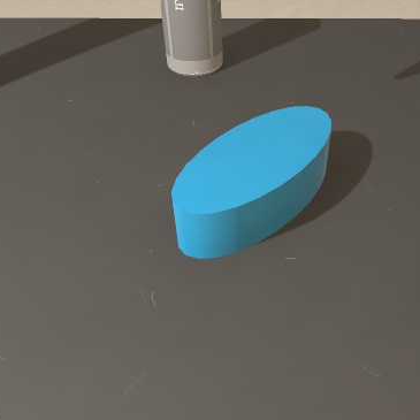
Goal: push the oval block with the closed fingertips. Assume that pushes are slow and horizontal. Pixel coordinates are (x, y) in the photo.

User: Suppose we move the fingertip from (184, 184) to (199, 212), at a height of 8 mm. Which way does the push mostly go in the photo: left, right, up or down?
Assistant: down

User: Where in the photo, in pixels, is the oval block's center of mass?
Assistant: (256, 176)

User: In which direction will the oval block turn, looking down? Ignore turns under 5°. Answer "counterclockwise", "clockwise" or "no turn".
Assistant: counterclockwise
